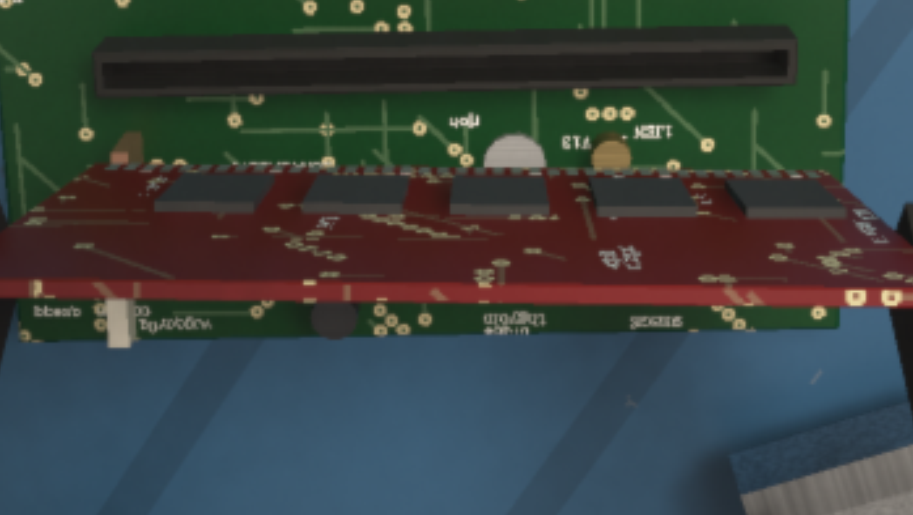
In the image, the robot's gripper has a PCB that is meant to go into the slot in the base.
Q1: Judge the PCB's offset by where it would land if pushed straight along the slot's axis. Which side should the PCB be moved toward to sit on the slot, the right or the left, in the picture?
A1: left
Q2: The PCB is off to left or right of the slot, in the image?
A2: Right
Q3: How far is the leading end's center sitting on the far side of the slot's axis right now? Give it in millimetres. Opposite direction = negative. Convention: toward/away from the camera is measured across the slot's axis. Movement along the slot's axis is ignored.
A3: 7
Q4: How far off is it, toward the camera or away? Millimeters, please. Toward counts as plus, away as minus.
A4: -7 mm
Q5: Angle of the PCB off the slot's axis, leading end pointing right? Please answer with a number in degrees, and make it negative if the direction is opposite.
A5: 1
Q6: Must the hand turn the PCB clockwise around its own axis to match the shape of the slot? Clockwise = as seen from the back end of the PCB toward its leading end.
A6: No
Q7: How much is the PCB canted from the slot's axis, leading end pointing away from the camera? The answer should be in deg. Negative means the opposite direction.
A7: 10
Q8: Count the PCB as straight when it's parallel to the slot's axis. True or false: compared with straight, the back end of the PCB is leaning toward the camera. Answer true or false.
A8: true
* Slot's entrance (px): (444, 69)
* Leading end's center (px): (459, 173)
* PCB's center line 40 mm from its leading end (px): (449, 269)
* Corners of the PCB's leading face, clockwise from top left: (112, 163), (809, 170), (808, 184), (112, 177)
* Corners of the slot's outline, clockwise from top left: (103, 62), (786, 50), (786, 77), (105, 89)
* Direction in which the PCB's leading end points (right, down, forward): [0.01, -0.04, 1.00]
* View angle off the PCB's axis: 11°
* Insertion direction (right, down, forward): [0.01, -0.21, 0.98]
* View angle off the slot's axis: 17°
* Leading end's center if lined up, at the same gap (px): (440, 113)
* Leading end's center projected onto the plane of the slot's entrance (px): (461, 124)
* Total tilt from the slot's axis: 10°
